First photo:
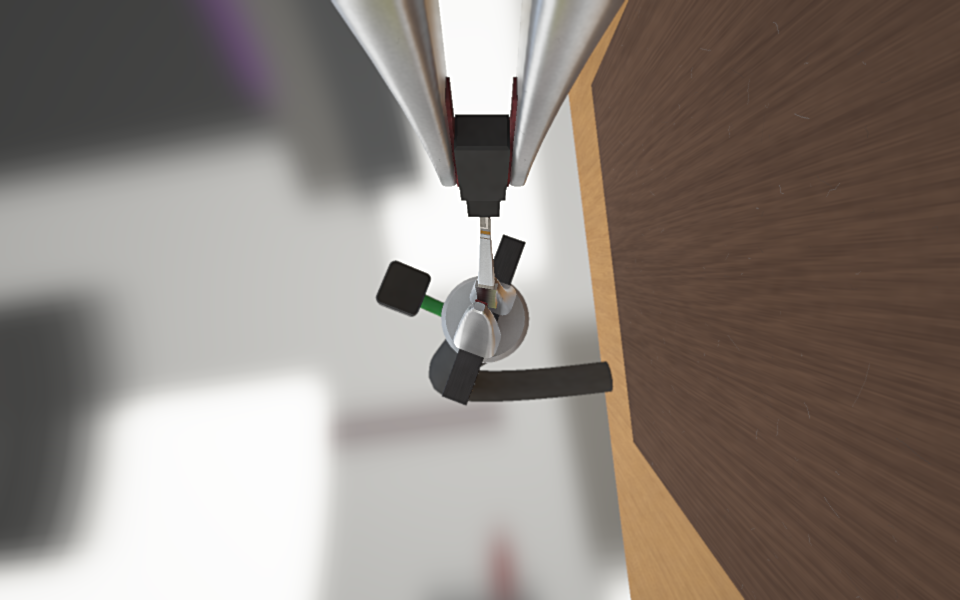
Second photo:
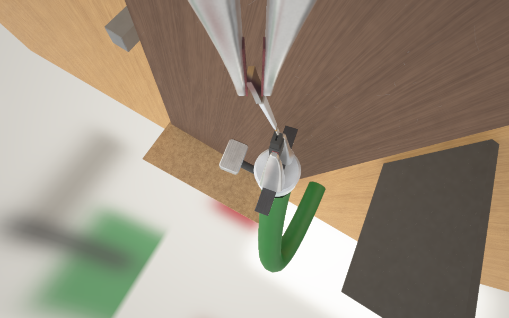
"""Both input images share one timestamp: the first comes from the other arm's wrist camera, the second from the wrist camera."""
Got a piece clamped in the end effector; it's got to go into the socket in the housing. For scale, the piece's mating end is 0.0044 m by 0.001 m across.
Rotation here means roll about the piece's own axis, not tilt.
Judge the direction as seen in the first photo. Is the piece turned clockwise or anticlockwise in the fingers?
anticlockwise
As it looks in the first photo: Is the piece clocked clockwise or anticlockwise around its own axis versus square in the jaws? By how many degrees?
anticlockwise, 10°
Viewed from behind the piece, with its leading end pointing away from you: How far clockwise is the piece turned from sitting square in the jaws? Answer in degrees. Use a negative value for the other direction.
10
